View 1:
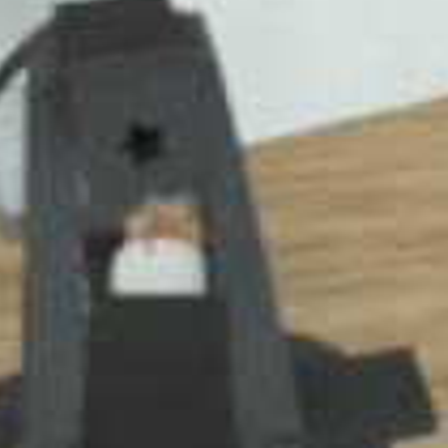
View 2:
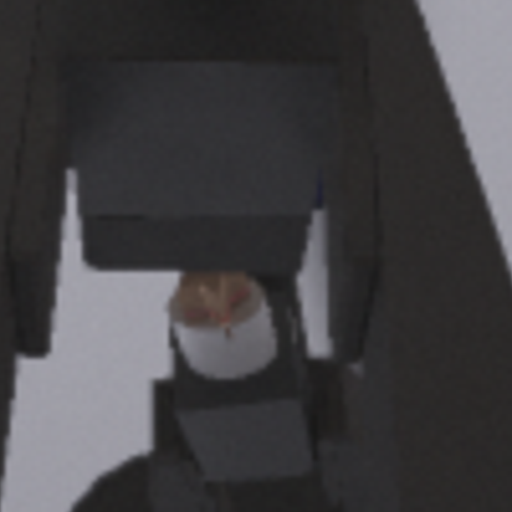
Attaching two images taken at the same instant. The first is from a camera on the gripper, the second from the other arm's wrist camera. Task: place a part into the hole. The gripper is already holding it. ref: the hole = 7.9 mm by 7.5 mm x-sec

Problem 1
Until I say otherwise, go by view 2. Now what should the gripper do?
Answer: Swing the part's tail end 8.4° left, pivoting on its tip. Turn it 5.8° counterclockwise, as seen from its tail end. Shift the part 1.0 mm left and 1.9 mm toward the camera. Then guide it straight in.
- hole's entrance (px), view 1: [144, 145]
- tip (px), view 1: [159, 217]
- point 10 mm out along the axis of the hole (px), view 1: [155, 182]
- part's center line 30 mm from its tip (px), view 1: [157, 379]
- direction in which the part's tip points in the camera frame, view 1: [0.09, -0.52, 0.85]
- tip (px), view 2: [203, 265]
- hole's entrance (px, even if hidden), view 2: [196, 183]
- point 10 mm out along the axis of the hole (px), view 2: [194, 233]
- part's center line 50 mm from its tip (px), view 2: [254, 420]
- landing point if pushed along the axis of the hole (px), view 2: [208, 164]
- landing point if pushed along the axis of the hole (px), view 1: [135, 134]
